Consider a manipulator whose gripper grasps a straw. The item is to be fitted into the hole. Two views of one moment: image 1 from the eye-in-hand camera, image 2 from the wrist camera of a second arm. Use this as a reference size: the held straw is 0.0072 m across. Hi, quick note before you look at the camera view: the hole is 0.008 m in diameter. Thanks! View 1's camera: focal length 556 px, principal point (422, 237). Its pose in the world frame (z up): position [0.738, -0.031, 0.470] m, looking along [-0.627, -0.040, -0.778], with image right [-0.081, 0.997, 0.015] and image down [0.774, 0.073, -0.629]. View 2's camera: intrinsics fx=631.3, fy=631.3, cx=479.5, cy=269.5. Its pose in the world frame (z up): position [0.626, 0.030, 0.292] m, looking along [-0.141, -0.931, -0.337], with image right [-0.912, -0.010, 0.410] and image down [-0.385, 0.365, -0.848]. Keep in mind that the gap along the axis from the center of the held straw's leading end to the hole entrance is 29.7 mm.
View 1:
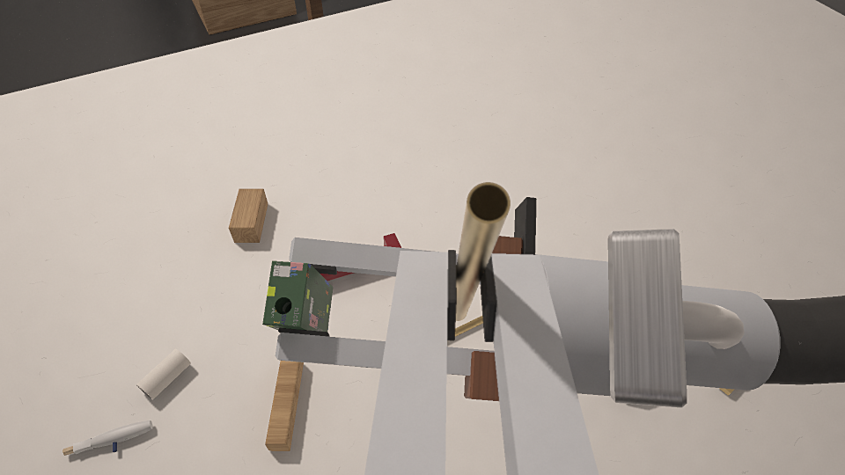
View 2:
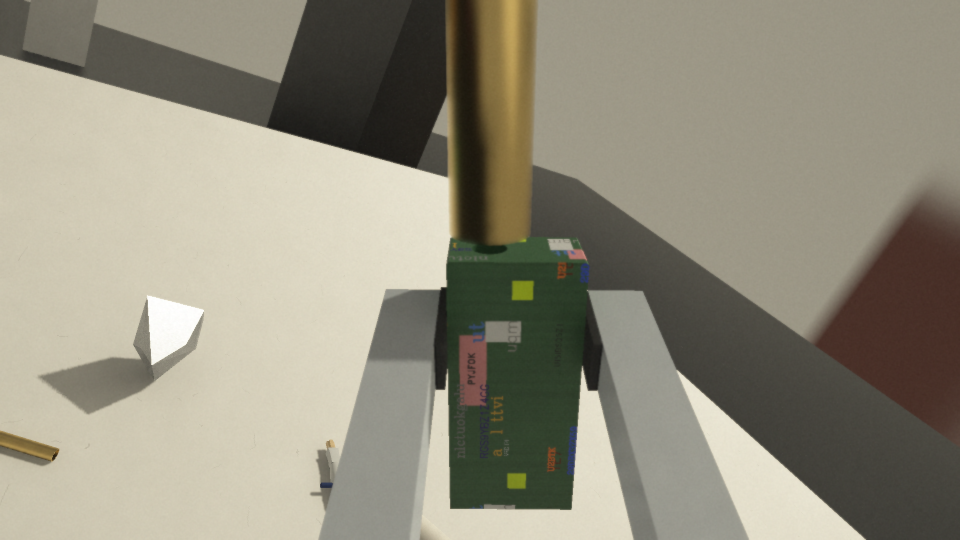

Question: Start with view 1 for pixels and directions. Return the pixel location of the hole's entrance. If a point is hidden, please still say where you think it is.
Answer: (283, 305)

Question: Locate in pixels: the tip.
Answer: (458, 312)

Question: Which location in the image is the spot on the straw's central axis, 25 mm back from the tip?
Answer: (460, 303)

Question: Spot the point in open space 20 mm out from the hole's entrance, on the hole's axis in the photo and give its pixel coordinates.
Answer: (271, 299)

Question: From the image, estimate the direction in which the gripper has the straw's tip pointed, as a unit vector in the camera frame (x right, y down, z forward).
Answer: [0.03, 0.26, 0.97]

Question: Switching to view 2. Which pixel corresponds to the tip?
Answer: (489, 231)

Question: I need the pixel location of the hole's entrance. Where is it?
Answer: (489, 248)

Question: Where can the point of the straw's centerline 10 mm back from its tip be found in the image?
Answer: (490, 117)

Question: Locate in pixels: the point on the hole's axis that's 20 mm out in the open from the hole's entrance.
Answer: (490, 159)

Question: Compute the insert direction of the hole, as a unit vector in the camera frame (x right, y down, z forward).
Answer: [0.00, 0.93, 0.37]

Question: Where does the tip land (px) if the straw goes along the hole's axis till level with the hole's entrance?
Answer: (486, 498)

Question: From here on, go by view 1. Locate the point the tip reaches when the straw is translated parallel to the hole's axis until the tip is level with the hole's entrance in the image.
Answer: (455, 320)

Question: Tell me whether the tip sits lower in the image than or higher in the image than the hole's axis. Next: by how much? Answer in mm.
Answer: 7.1 mm lower

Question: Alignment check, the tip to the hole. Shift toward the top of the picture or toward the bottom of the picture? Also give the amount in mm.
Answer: 7.1 mm up

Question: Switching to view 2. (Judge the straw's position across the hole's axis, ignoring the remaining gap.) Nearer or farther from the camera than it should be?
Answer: nearer

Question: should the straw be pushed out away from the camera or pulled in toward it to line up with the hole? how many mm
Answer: pushed out away from the camera, 79.7 mm
